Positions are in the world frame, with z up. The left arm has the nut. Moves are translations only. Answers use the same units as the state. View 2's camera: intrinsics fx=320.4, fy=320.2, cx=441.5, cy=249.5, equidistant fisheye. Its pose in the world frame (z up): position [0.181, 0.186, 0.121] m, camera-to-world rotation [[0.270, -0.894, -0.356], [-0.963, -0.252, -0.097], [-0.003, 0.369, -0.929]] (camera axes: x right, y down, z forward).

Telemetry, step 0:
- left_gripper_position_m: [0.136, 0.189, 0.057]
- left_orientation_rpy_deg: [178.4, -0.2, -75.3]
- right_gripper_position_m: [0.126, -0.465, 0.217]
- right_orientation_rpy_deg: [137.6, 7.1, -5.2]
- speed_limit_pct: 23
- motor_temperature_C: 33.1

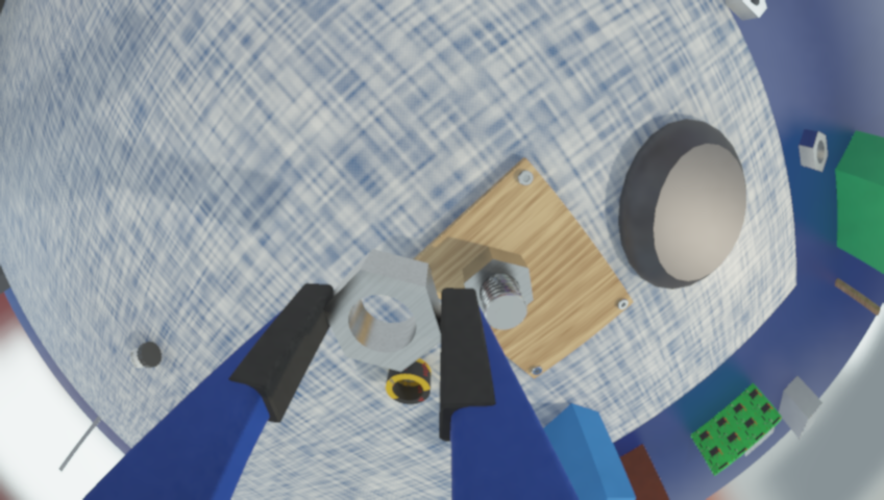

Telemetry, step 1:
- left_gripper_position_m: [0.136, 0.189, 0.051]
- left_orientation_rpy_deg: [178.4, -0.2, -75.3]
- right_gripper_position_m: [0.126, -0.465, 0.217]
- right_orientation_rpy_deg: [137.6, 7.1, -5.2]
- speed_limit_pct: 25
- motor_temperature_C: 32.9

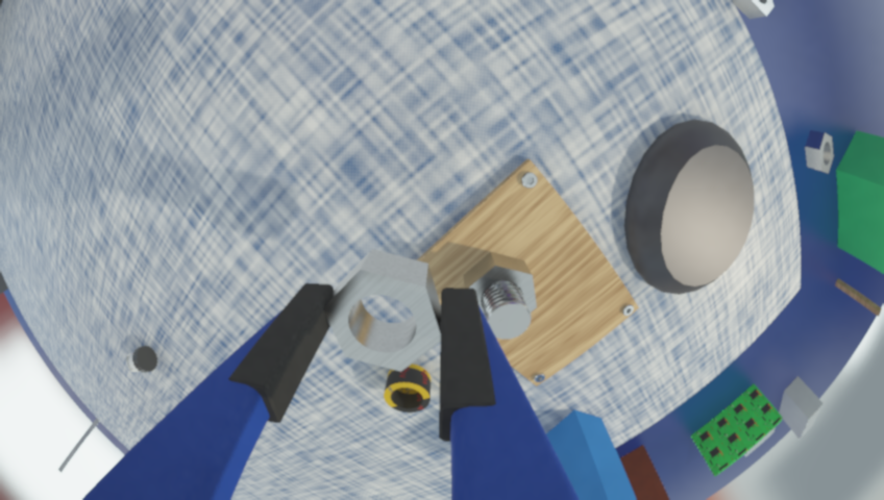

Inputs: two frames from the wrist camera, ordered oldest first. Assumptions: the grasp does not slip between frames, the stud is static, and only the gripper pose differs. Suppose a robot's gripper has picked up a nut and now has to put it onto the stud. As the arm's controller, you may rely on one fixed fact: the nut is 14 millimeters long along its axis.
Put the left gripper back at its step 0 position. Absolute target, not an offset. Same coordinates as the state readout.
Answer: [0.136, 0.189, 0.057]
